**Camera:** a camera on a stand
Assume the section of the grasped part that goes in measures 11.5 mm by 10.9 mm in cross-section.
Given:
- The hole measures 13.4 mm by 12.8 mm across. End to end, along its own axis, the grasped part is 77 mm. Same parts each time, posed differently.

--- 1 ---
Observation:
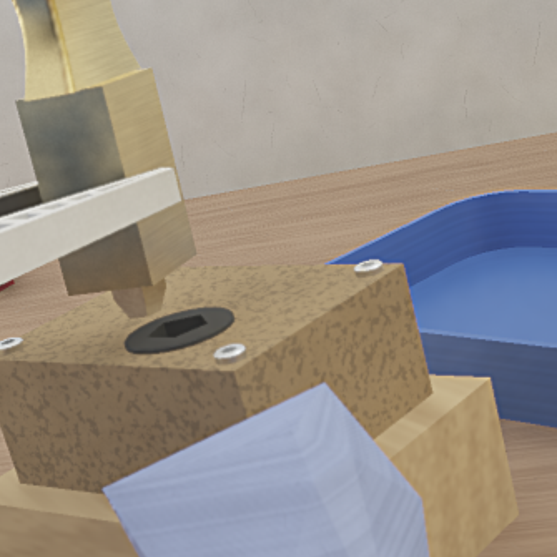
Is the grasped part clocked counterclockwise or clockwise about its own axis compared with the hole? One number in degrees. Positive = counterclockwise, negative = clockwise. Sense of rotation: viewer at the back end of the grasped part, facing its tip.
20
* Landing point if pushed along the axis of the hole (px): (150, 333)
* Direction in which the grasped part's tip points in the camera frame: [0.19, 0.93, 0.30]

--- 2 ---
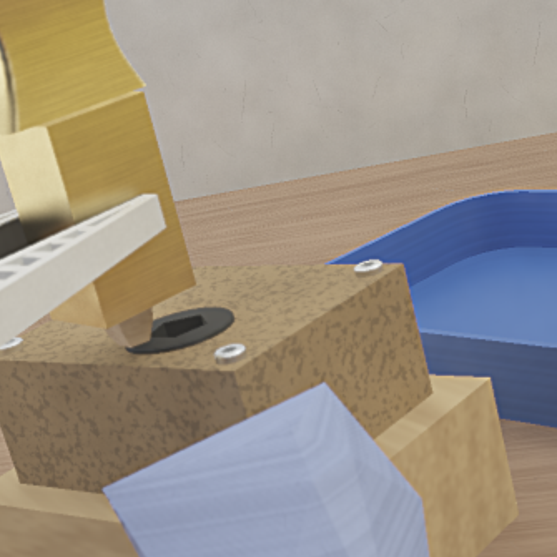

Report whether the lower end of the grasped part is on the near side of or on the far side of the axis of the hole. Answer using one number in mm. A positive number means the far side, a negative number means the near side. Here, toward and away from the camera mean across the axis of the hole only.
-8.0

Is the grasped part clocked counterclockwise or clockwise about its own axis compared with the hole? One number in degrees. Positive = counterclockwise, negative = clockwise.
-8
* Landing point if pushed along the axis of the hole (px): (138, 349)
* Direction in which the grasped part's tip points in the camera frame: [0.20, 0.91, 0.37]

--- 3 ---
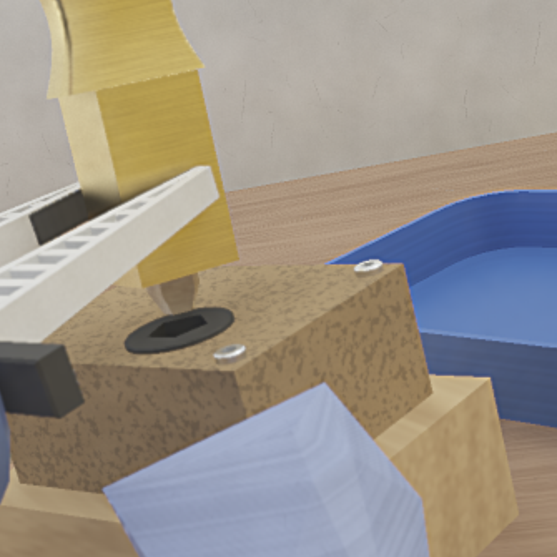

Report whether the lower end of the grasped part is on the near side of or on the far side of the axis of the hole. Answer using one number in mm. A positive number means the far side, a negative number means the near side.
4.3

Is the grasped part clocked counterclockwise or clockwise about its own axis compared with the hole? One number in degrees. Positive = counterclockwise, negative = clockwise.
-18
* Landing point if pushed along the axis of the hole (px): (182, 319)
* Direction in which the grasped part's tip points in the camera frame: [0.19, 0.95, 0.25]

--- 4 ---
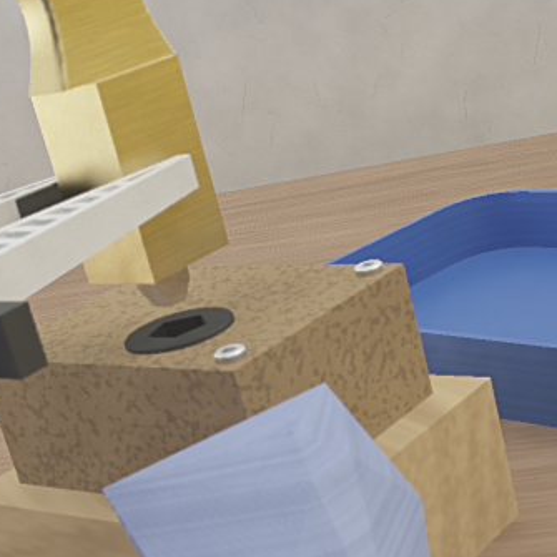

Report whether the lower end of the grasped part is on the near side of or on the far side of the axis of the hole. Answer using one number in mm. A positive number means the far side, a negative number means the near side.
0.0

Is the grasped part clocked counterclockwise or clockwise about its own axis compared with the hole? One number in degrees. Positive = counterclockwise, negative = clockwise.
0
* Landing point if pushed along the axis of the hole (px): (178, 326)
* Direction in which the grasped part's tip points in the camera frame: [0.22, 0.91, 0.34]

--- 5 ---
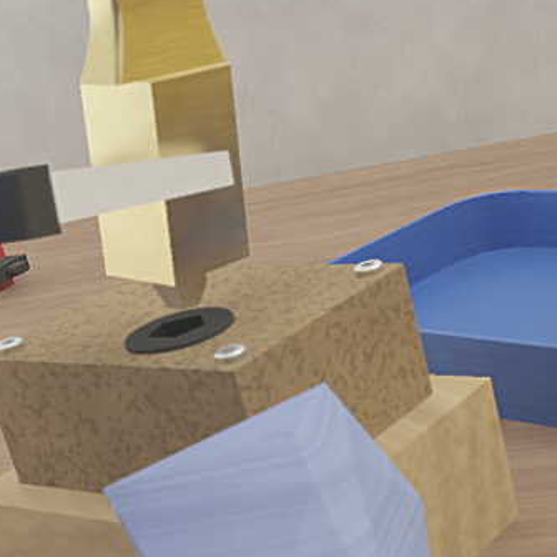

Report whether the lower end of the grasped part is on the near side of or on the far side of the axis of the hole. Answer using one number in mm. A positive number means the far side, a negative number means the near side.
0.5

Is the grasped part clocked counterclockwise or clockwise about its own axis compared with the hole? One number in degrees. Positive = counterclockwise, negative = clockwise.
0
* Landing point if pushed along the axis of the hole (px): (189, 323)
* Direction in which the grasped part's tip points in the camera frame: [0.06, 0.94, 0.34]

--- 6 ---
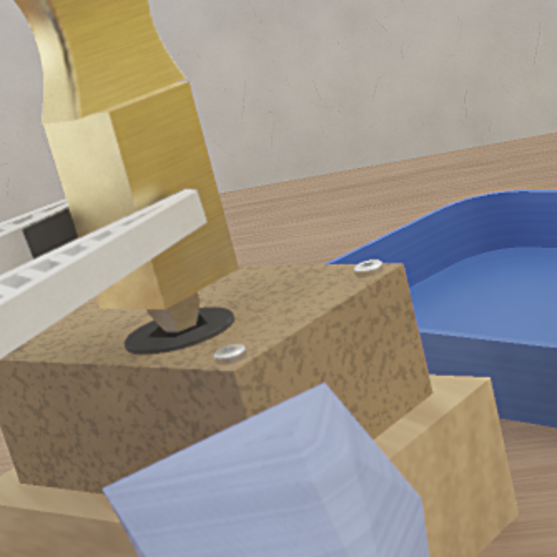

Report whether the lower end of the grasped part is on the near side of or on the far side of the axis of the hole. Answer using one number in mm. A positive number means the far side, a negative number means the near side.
-0.6

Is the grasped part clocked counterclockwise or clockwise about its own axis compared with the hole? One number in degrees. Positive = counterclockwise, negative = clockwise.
0
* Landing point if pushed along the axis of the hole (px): (181, 326)
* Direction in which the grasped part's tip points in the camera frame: [0.21, 0.92, 0.34]
